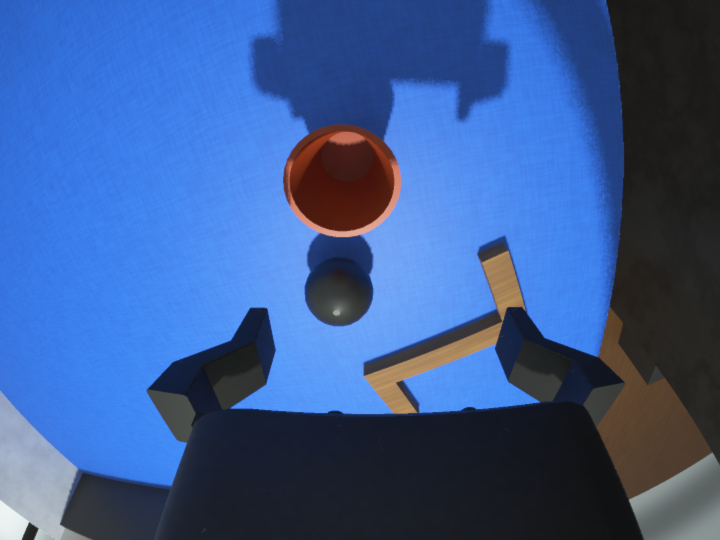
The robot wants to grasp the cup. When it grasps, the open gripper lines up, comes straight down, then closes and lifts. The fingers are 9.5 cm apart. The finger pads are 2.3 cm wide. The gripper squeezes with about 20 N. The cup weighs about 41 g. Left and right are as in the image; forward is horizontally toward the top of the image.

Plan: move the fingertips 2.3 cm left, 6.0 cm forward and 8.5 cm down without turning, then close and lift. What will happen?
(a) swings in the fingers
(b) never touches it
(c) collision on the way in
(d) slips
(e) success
e

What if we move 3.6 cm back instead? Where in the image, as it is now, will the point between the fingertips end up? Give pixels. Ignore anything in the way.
[384, 389]

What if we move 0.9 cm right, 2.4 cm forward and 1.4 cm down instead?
[413, 261]

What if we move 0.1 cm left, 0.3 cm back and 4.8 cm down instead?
[380, 276]

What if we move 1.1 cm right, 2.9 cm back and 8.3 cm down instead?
[396, 282]

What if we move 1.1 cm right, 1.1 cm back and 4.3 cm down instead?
[403, 294]

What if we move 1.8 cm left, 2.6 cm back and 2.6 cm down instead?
[346, 337]

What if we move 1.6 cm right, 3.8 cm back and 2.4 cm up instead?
[423, 433]
